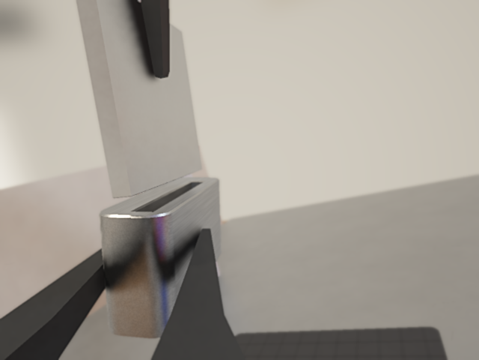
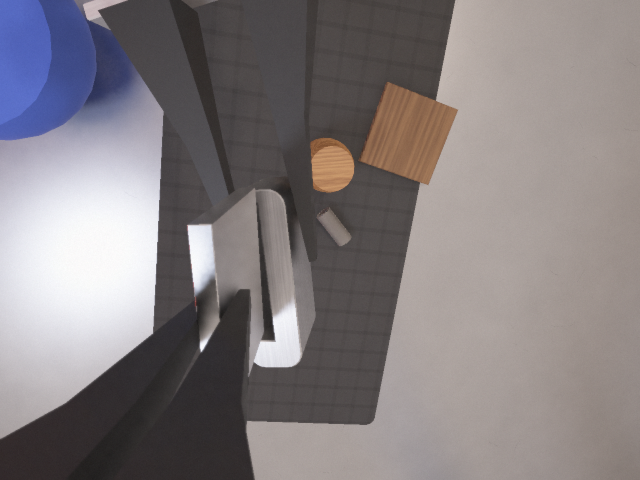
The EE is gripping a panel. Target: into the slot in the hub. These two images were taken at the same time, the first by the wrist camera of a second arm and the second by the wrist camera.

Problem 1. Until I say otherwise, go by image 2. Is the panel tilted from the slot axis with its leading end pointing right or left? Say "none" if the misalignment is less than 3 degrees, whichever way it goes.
left
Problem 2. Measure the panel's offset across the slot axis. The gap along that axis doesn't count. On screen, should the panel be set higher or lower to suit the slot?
lower
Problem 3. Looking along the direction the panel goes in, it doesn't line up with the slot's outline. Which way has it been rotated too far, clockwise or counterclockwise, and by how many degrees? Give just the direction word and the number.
clockwise 4
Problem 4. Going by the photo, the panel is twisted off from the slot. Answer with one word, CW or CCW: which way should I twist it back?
CCW
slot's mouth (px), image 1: [176, 192]
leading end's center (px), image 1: [167, 180]
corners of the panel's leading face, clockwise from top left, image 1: [112, 198], [190, 170], [202, 169], [131, 196]
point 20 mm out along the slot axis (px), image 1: [173, 134]
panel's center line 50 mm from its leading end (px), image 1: [141, 20]
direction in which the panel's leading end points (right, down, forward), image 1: [0.13, 0.98, 0.13]
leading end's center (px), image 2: [252, 262]
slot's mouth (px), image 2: [258, 275]
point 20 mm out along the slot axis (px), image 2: [241, 297]
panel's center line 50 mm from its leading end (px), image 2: [213, 329]
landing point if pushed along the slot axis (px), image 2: [256, 257]
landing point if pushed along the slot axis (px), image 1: [168, 196]
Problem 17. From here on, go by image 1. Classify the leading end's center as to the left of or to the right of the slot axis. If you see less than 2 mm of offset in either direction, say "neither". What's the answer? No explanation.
left
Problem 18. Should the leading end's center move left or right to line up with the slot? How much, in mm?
right, 2.6 mm
